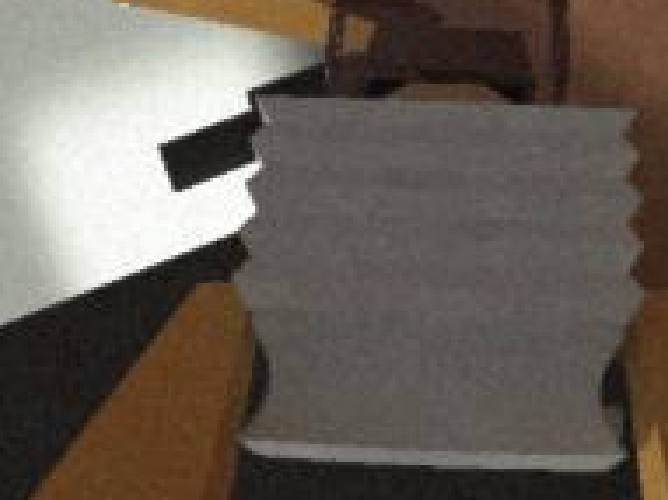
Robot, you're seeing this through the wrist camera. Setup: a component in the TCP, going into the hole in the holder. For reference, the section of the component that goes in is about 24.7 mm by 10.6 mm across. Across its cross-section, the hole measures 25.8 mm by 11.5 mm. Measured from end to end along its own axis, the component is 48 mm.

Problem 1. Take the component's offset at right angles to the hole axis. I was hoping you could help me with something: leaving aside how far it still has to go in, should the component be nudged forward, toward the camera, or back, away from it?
back
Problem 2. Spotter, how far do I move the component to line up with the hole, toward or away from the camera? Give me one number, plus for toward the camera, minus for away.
-3 mm
